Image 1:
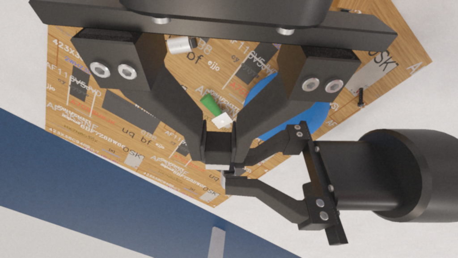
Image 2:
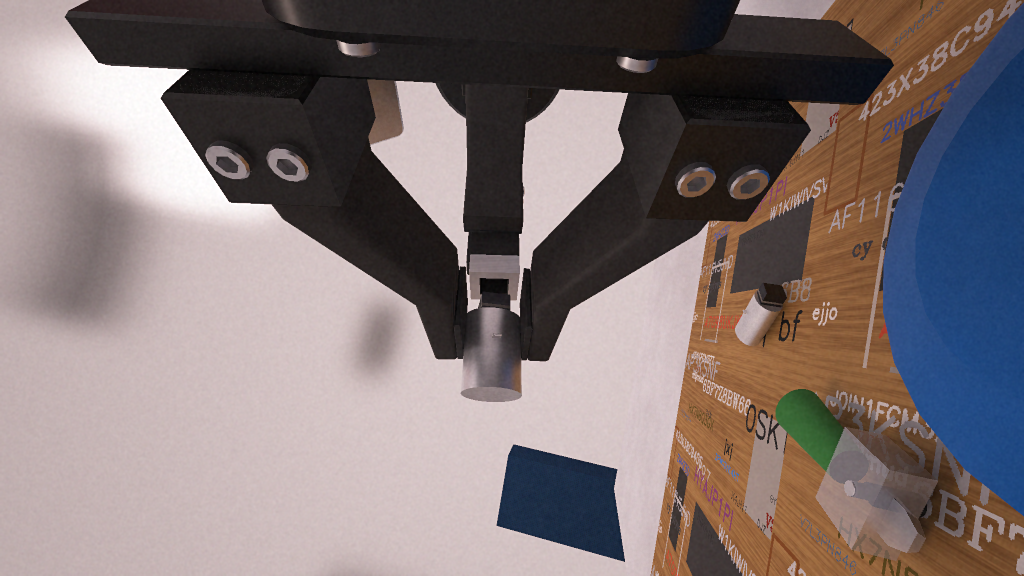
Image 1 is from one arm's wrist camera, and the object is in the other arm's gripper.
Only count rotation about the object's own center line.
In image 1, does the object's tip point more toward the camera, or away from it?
toward
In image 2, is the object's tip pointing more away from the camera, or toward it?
away
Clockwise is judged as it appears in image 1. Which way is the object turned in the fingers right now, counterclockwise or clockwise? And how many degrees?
10° counterclockwise
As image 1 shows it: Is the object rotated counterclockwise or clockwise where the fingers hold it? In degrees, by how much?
10° counterclockwise
